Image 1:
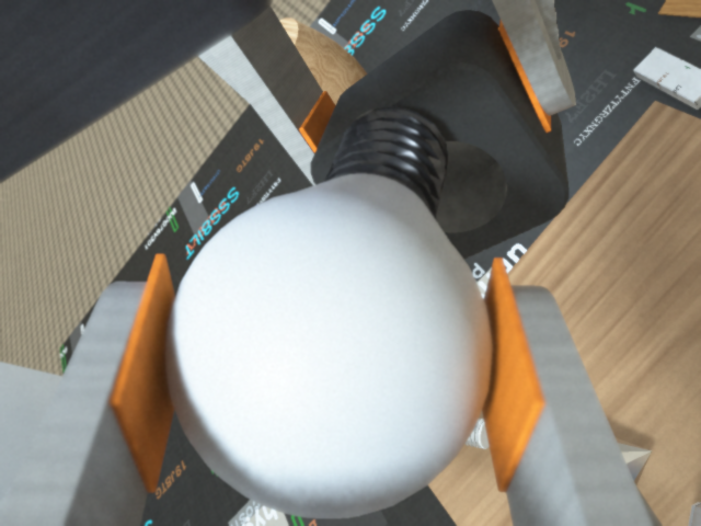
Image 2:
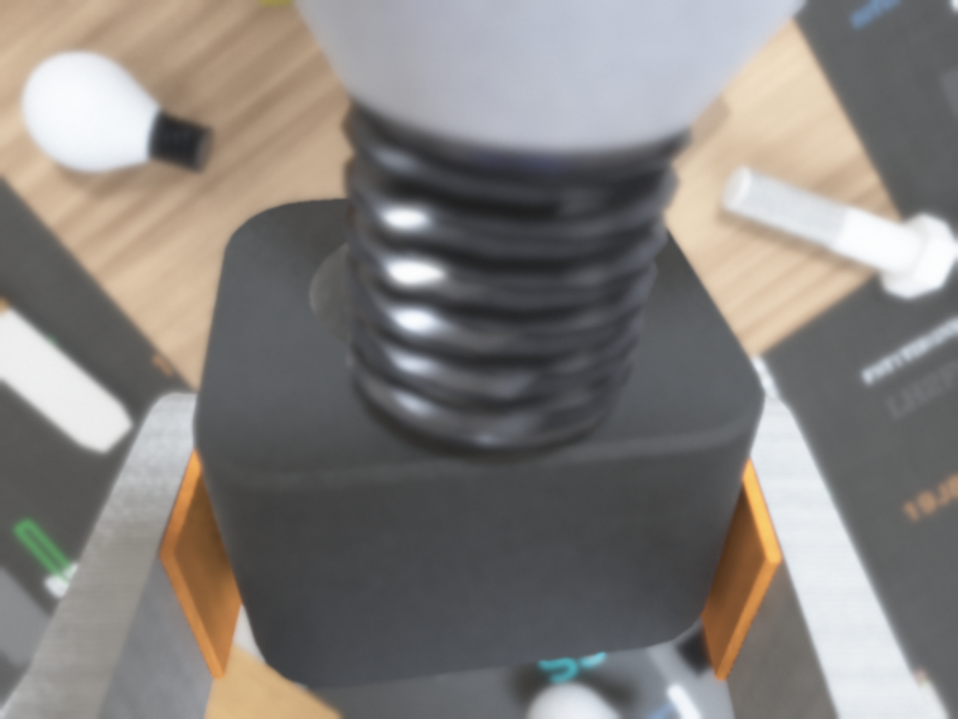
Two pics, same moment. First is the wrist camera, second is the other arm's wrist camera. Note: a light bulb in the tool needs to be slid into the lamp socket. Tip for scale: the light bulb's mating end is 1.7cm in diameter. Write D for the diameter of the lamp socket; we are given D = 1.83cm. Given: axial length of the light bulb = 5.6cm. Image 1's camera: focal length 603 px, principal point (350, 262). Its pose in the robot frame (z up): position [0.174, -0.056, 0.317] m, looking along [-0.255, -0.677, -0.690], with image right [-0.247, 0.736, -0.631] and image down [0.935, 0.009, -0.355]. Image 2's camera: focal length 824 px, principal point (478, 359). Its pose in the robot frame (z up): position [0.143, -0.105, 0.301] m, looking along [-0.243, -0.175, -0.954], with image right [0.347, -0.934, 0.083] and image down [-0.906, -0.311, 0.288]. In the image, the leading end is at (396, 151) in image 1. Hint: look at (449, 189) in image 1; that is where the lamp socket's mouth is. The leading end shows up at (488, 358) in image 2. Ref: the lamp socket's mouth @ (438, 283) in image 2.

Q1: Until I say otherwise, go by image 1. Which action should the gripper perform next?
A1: Tilt the light bulb's back end 3° right and 4° toward the camera, pivoting on its leading end. Shift the light bulb 9 mm right and 7 mm away from the camera. Then slide it straight in.
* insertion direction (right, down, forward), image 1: [0.19, -0.67, 0.72]
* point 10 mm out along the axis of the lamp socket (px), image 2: (433, 152)
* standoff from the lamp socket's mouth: 2 mm
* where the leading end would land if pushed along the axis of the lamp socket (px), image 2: (488, 385)
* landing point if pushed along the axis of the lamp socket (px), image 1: (398, 144)
